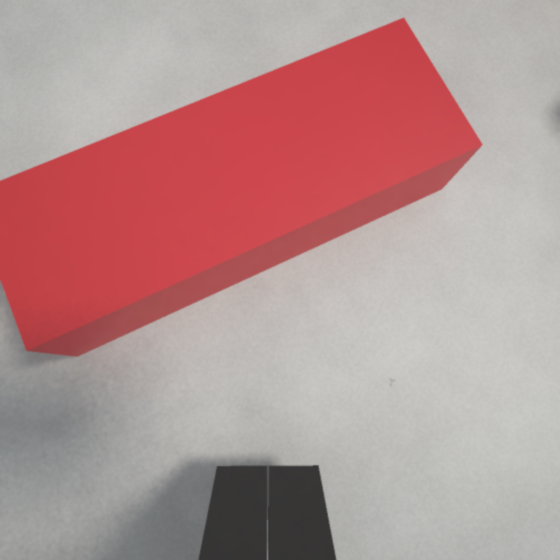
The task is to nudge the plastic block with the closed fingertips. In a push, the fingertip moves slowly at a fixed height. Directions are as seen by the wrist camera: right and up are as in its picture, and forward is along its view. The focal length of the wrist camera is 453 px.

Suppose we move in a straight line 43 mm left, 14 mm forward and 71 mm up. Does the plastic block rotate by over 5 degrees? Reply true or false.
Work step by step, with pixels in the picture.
The push goes from (267, 500) to (93, 181).
In the picture, it goes mostly up.
The center of mass is at (236, 191).
The push's line passes left of the center of mass.
Pushing up, left of the center of mass, turns it clockwise.
Answer: true

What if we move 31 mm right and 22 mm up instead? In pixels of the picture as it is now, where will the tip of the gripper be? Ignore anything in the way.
(413, 397)

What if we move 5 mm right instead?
(291, 500)
